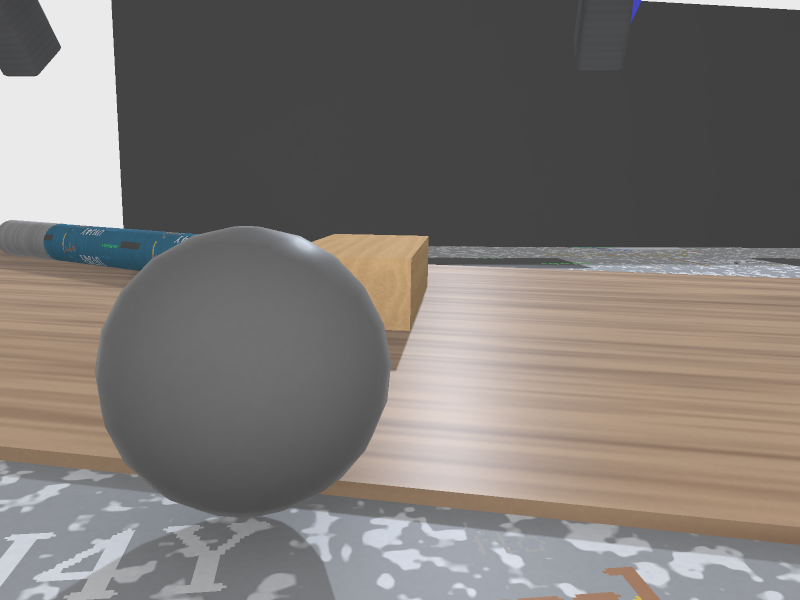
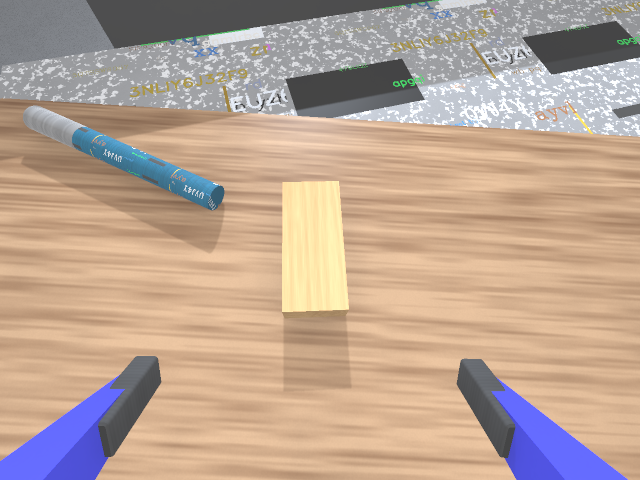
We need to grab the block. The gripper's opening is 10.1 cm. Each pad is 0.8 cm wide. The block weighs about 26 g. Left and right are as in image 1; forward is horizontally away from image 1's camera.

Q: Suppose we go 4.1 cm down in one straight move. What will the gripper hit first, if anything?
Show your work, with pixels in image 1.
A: Path of the gripper's tip: (298, 59) to (300, 278)
Height above the table: 5.7 cm to 1.6 cm
Nothing is in the way.
Answer: Nothing
